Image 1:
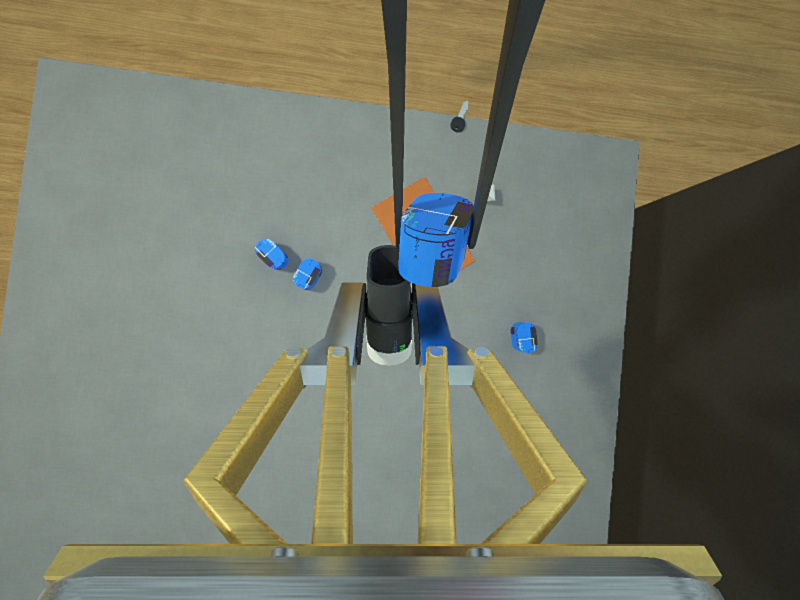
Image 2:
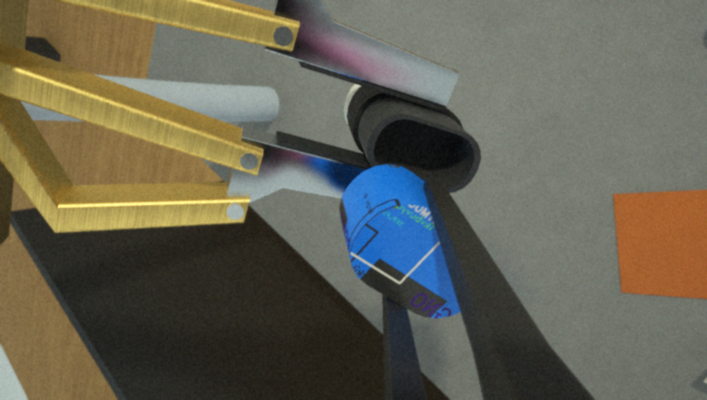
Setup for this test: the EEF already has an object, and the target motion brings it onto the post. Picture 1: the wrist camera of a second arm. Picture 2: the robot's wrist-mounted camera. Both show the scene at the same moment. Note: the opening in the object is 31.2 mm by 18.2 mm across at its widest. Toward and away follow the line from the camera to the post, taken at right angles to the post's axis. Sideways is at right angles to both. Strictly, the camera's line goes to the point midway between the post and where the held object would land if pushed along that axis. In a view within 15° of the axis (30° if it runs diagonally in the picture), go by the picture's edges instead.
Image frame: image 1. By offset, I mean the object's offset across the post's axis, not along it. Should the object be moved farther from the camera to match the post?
No
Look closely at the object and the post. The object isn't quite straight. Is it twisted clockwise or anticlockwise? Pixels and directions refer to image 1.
clockwise
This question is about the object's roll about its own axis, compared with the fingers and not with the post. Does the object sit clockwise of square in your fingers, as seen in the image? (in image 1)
Yes
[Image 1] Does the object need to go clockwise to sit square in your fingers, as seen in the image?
No
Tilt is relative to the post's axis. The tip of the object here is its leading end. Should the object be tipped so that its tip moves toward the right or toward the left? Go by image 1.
Its tip should move toward the right.
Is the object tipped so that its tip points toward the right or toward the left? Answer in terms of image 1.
Its tip points toward the left.
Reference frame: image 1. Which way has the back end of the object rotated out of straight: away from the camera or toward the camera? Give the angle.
Away from the camera, 3°
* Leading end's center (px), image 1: (432, 261)
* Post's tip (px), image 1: (388, 265)
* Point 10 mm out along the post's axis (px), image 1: (388, 243)
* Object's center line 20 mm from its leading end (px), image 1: (438, 215)
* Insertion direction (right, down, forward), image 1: [0.00, 0.76, 0.65]
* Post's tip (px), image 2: (424, 155)
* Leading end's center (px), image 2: (402, 218)
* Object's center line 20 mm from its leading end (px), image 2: (422, 261)
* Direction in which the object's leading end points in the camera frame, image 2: [-0.14, -0.46, 0.88]
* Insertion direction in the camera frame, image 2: [-0.11, -0.41, 0.91]
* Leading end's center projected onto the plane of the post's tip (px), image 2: (401, 216)
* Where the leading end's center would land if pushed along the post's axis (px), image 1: (432, 264)
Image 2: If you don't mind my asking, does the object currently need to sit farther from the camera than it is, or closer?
closer
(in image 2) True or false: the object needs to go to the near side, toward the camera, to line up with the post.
True
